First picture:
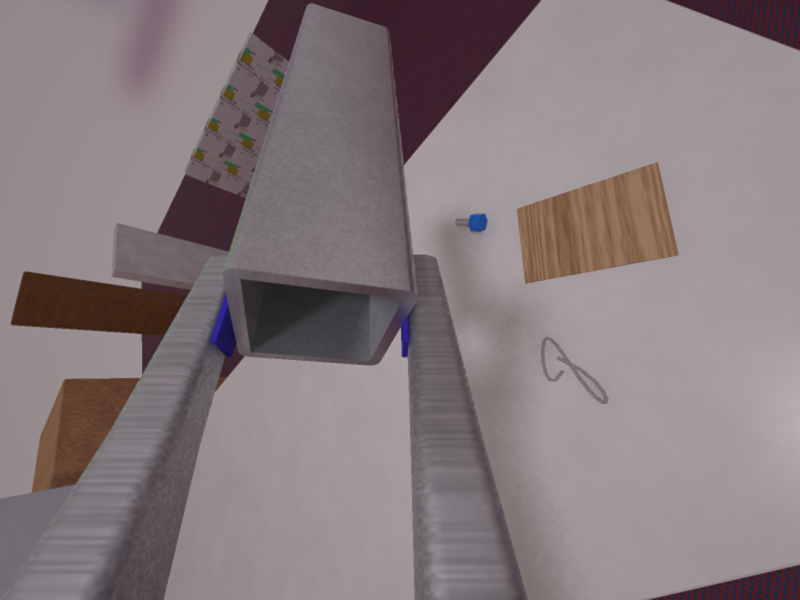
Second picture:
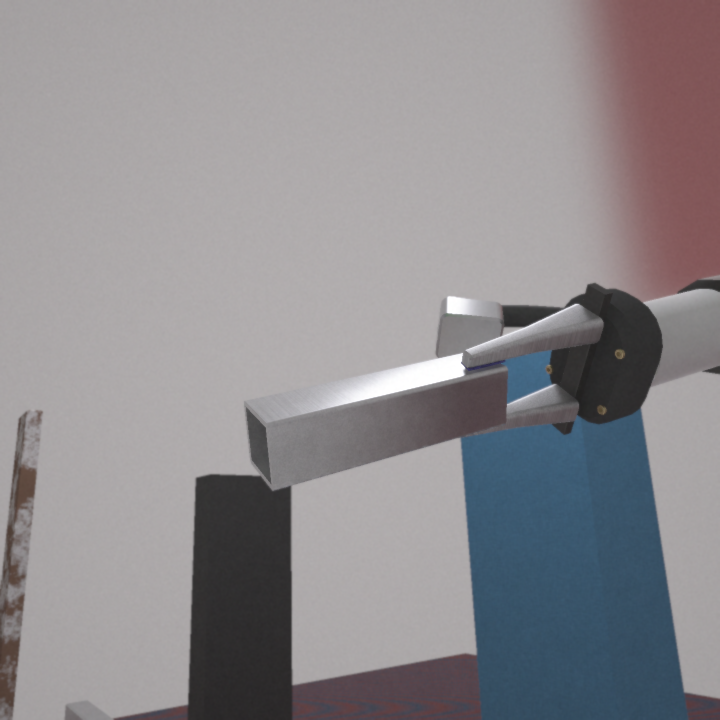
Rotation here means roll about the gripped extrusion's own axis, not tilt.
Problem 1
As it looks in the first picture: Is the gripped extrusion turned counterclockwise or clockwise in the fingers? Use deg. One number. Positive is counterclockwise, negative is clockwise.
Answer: -15
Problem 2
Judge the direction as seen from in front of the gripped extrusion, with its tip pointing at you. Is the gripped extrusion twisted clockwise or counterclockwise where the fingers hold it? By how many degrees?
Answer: counterclockwise, 15°
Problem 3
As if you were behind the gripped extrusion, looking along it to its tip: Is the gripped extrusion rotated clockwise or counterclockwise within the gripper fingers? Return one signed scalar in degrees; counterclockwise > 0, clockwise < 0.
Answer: -15
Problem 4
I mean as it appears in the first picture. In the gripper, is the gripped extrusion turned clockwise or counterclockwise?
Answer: clockwise
